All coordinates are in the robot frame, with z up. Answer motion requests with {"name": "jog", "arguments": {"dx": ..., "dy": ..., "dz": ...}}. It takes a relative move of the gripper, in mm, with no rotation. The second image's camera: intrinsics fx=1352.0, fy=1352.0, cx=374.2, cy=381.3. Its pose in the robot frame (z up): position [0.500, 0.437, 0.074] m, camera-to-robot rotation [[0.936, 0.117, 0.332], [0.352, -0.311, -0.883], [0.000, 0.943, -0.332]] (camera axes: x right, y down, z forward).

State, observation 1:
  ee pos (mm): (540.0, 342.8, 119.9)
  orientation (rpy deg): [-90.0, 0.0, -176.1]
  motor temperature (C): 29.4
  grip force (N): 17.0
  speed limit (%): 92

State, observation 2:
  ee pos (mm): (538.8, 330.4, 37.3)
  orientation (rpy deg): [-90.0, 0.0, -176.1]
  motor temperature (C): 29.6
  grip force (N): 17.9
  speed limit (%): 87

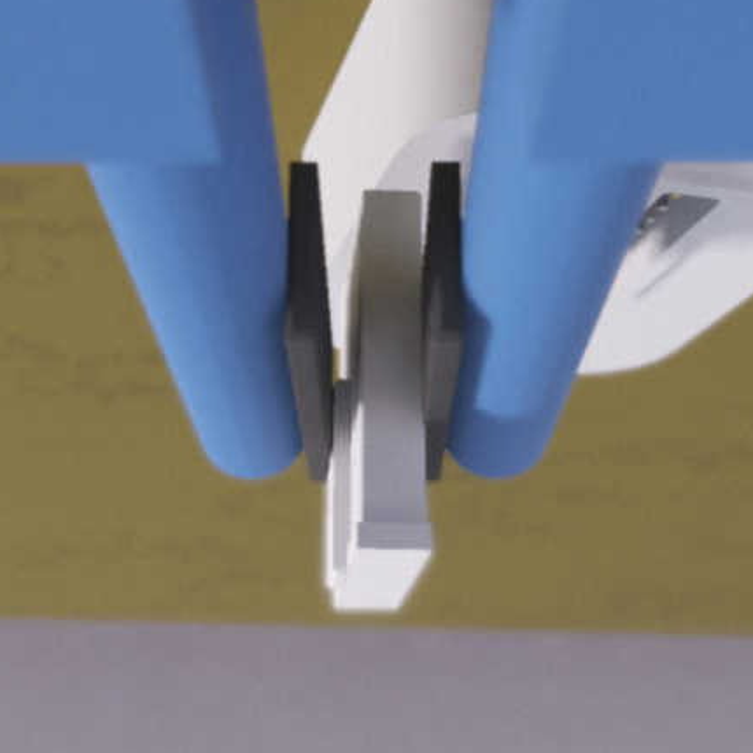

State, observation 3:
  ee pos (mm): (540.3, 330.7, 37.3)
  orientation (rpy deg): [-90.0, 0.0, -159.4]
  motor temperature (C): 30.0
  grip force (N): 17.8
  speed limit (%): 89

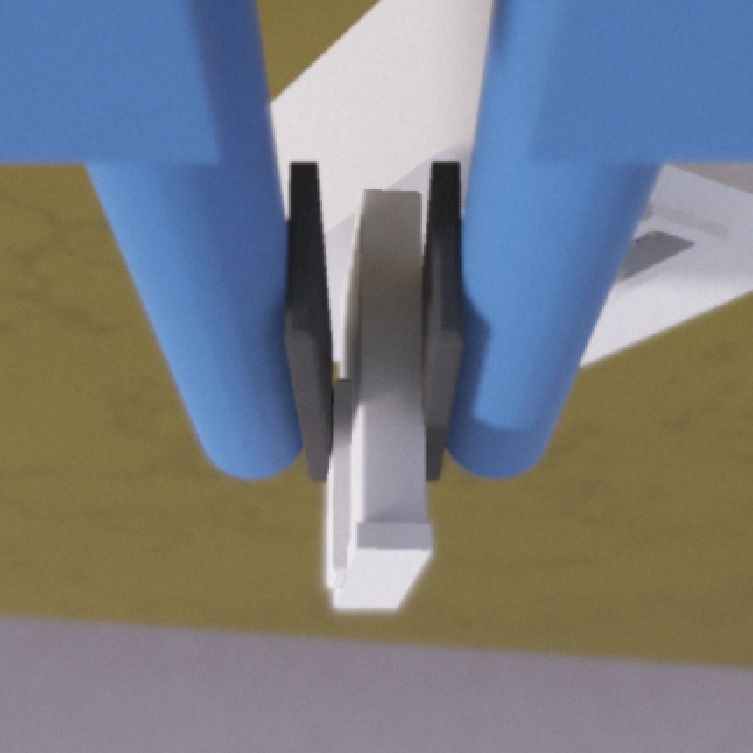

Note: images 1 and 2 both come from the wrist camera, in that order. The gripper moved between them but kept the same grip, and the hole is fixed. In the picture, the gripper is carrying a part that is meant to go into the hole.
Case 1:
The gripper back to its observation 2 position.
{"name": "jog", "arguments": {"dx": -1.5, "dy": -0.3, "dz": 0.0}}

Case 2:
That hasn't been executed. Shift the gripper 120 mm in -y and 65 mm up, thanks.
{"name": "jog", "arguments": {"dx": 0.0, "dy": -120.0, "dz": 65.0}}
